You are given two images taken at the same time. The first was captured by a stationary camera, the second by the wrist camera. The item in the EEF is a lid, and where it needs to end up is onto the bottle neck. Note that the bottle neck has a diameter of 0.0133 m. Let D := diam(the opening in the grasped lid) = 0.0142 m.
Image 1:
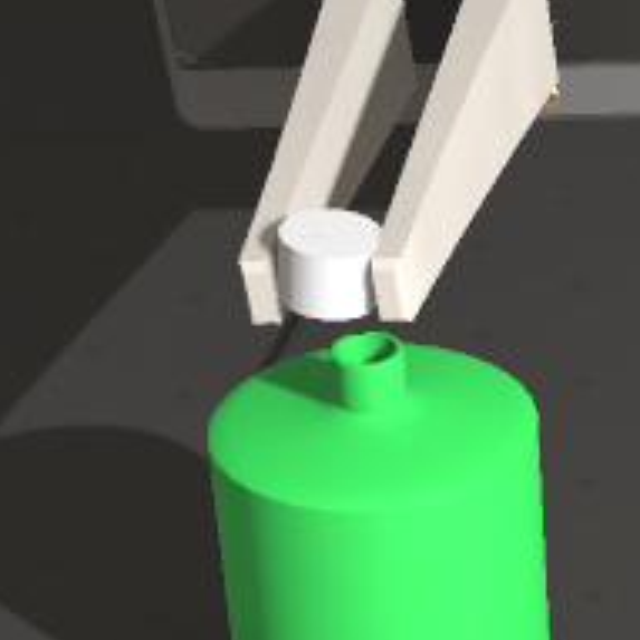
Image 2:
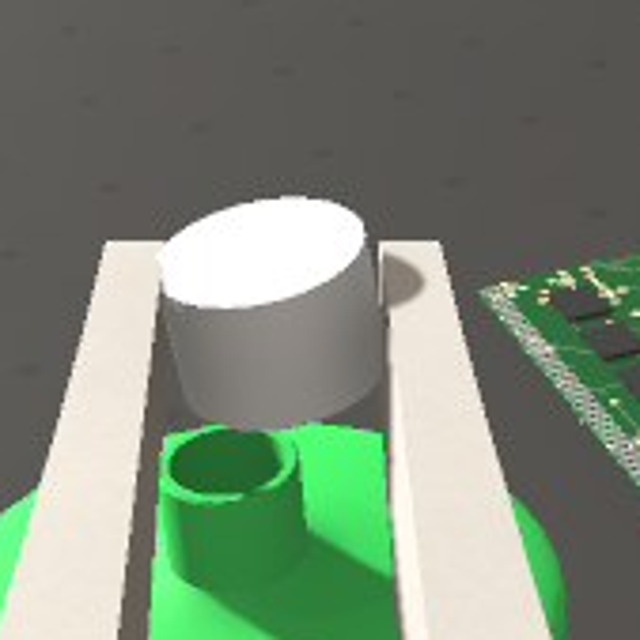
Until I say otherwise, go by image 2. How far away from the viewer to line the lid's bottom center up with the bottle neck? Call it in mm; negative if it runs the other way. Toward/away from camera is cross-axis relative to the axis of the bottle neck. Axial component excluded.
1.7

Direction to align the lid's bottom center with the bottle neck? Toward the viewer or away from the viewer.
Away

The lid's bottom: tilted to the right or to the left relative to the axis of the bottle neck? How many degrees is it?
6° right

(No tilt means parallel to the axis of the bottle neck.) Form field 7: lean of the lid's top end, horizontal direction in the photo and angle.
Left, 6°

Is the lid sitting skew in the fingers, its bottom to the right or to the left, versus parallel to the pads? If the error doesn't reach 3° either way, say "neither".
Right

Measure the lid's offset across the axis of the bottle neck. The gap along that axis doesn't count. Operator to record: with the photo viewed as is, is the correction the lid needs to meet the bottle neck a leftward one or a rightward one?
Leftward
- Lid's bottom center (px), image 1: (329, 295)
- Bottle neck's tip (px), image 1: (366, 348)
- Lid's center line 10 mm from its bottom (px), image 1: (331, 246)
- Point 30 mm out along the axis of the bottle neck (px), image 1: (353, 200)
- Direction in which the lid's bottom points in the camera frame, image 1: [-0.14, 0.79, 0.60]
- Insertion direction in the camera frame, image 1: [-0.03, 0.80, 0.60]
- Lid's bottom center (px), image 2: (286, 373)
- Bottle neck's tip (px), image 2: (227, 461)
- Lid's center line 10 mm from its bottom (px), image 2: (264, 277)
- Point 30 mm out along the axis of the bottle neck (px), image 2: (192, 169)
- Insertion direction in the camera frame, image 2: [0.09, 0.88, 0.47]
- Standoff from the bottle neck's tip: 9.8 mm
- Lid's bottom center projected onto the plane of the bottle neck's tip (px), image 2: (295, 464)
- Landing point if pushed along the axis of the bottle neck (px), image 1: (334, 343)

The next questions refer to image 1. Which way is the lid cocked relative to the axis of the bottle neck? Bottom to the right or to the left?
Left

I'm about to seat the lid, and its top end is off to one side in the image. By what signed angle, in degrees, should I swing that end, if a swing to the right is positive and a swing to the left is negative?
-6°
